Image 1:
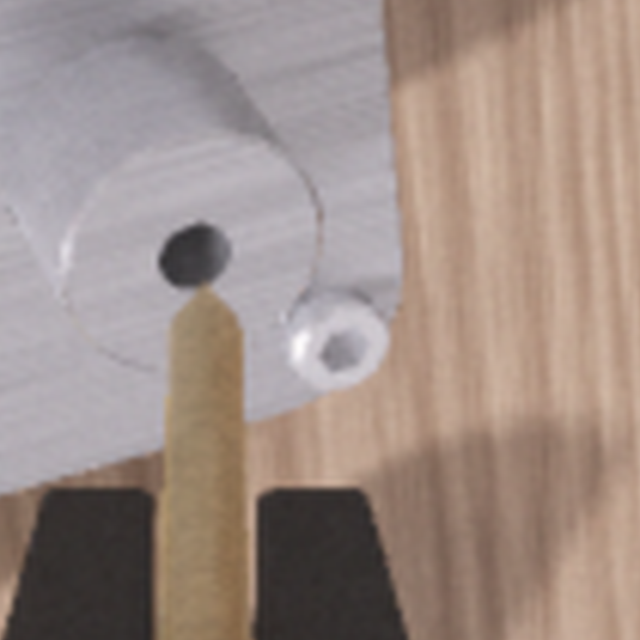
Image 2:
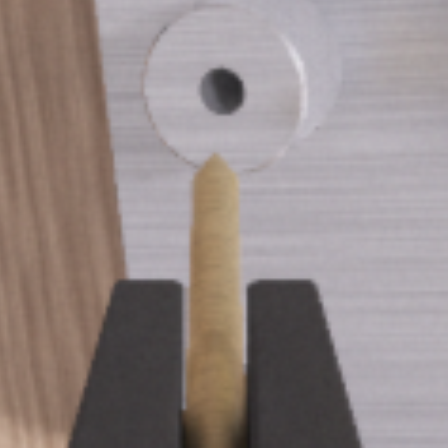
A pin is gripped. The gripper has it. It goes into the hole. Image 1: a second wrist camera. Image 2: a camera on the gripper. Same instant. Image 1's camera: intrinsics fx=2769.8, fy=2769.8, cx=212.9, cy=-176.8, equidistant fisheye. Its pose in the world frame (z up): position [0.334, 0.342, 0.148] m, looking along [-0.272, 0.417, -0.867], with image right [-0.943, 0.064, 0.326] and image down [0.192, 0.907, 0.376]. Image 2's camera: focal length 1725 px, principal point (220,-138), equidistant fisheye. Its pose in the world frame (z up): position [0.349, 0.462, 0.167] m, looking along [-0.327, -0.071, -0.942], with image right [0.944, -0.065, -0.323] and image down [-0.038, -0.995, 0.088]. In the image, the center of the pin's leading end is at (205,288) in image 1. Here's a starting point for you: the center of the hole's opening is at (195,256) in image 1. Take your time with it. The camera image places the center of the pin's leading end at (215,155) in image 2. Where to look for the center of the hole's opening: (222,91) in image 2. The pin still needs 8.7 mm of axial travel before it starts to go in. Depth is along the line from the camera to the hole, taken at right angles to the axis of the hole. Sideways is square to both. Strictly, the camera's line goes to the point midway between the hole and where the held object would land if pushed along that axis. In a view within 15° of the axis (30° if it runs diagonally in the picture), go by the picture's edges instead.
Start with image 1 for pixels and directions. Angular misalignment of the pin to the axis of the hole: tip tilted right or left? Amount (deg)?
Right, 12°
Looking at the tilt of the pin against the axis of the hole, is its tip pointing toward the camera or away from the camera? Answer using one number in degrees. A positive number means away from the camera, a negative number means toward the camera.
17
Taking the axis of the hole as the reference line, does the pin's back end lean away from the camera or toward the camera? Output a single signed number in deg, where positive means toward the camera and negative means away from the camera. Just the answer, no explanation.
17
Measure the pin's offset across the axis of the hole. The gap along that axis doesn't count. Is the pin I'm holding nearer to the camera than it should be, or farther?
It's nearer than it should be.
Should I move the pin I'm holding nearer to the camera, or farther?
I should move it farther.
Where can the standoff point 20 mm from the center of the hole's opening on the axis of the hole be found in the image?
(319,451)
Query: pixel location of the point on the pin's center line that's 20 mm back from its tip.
(205,459)
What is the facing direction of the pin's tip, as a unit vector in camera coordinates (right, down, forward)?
[0.00, -0.25, 0.97]
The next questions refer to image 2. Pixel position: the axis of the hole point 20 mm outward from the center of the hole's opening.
(142,143)
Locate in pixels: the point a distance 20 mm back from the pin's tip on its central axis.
(215,262)
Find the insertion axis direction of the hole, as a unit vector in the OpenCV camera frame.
[0.32, -0.09, 0.94]
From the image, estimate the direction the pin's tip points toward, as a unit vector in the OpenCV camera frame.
[0.00, -0.25, 0.97]
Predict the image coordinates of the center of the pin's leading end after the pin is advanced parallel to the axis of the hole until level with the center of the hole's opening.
(246,132)
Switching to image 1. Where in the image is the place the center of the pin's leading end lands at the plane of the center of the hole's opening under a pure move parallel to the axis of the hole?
(155,209)
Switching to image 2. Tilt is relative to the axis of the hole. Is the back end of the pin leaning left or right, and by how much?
Right, 19°
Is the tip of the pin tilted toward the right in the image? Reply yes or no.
no
